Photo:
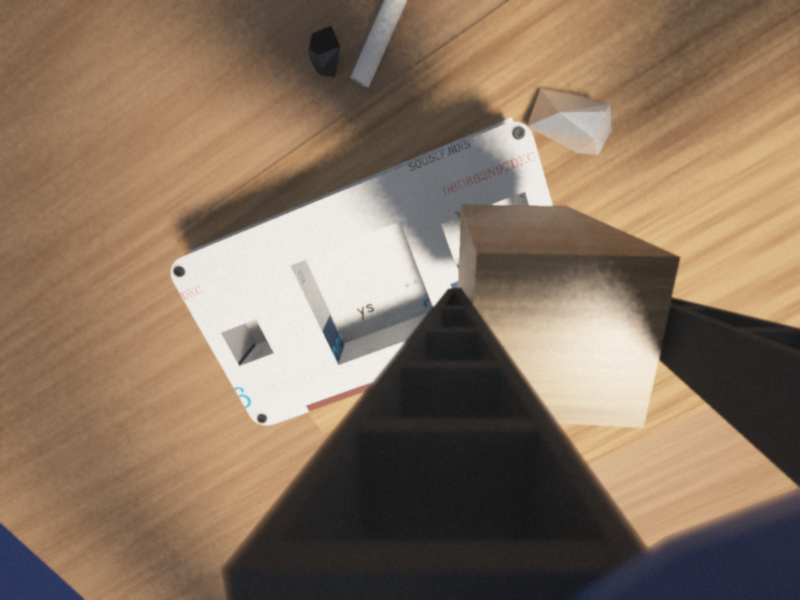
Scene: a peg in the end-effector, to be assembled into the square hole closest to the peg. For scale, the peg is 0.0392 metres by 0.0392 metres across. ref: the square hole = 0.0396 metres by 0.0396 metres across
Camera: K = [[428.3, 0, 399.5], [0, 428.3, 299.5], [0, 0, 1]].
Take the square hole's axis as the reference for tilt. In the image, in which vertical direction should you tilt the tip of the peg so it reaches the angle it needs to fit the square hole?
Down
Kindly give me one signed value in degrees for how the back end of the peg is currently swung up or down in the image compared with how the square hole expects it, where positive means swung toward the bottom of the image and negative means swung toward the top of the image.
+2°
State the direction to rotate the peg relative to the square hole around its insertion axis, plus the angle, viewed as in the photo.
counterclockwise, 21°
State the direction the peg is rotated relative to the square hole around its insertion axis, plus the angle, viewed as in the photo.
clockwise, 21°
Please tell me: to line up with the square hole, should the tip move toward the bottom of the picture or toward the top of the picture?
Down
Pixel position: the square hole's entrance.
(496, 248)
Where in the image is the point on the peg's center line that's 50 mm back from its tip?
(533, 295)
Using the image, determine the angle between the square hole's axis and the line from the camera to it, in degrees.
16°
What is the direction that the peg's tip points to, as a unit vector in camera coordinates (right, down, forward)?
[0.10, -0.33, 0.94]
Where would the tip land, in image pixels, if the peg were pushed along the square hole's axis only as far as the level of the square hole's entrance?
(493, 242)
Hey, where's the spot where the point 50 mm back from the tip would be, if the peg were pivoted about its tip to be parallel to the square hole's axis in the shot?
(551, 290)
